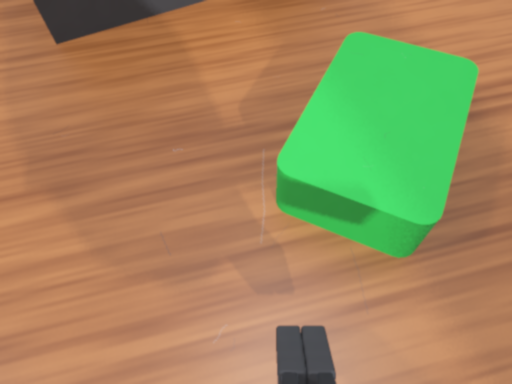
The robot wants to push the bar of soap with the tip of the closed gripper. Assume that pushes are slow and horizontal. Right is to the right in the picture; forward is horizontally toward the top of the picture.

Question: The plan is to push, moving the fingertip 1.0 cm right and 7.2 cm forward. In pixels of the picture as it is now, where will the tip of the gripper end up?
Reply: (315, 149)

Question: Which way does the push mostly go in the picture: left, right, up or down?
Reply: up

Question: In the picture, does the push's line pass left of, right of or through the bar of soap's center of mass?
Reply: Left of it

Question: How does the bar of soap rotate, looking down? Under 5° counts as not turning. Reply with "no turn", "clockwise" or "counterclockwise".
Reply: clockwise

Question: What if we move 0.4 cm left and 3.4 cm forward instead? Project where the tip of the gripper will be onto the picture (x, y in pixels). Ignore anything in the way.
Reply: (283, 234)
